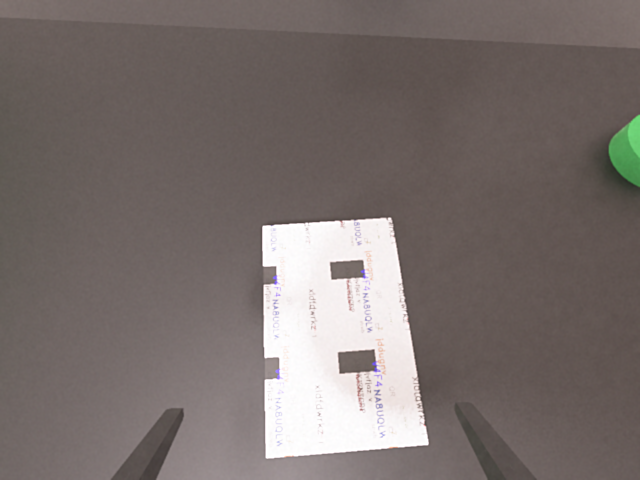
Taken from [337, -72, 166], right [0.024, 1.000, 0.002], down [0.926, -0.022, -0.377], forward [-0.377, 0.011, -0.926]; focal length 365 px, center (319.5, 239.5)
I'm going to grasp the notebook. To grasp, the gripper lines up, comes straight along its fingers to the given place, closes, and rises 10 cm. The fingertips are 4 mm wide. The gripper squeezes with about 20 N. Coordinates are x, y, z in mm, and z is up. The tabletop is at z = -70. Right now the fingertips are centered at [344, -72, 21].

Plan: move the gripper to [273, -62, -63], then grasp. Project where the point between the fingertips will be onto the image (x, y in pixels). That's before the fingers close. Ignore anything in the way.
[332, 281]

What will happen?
It's held firmly, and lifts cleanly.

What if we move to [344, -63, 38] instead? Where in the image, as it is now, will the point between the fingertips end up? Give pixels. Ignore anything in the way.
[346, 410]

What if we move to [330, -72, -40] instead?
[318, 375]

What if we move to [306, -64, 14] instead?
[336, 307]

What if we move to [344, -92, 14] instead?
[267, 409]
